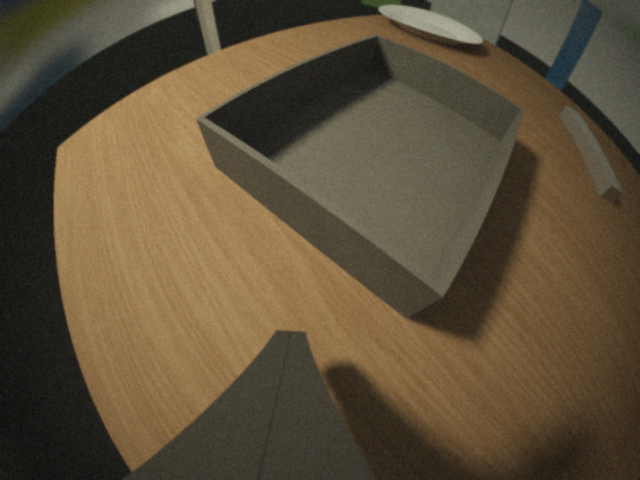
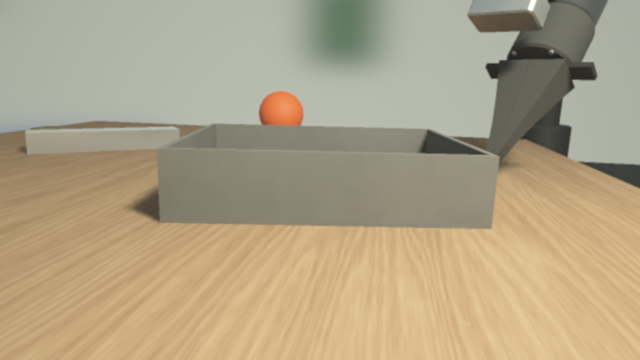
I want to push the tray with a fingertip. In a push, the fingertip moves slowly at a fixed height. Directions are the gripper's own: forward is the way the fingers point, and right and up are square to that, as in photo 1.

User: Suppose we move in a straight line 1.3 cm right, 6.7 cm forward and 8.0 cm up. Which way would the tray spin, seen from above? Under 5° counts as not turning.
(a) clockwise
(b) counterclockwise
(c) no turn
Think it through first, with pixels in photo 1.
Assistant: The push goes from [291, 339] to [325, 154].
In photo 1, it goes mostly up.
The center of mass is at [389, 131]. Projected to the push's height, it's at [393, 119].
The push's line passes left of the center of mass.
Pushing up, left of the center of mass, turns it clockwise.
Answer: a
